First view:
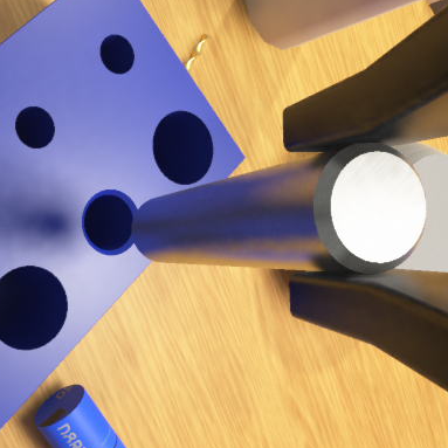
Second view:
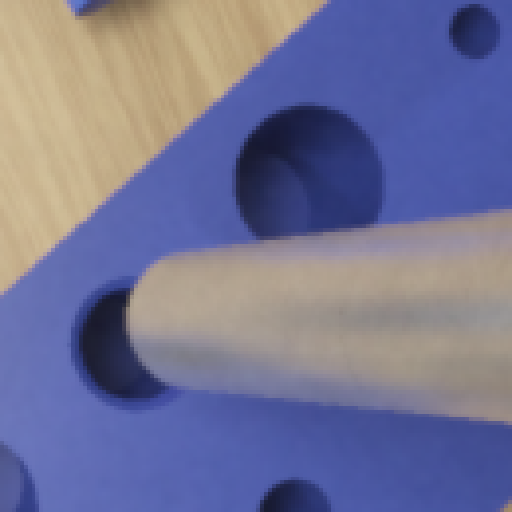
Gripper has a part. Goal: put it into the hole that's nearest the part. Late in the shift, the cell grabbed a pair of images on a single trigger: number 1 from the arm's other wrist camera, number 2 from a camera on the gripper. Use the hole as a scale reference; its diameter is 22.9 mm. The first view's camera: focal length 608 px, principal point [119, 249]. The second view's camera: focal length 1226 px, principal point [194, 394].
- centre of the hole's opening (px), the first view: [111, 222]
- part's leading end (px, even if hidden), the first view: [161, 229]
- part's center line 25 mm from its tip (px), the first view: [187, 227]
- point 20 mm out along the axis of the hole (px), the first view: [136, 221]
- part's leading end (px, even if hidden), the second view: [186, 320]
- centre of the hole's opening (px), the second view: [137, 343]
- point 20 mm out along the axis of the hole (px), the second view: [154, 342]
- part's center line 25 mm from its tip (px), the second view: [257, 319]
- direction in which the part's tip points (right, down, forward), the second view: [-0.43, -0.05, 0.90]
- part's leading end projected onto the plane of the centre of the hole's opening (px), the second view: [147, 325]
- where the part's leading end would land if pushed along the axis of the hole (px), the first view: [107, 231]
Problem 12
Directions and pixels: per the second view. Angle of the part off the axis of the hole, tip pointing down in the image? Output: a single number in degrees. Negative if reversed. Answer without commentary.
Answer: -1
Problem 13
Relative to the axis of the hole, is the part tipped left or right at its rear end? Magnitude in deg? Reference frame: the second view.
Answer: right, 14°
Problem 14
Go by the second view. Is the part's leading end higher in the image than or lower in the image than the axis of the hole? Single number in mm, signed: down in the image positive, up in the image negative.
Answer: -4
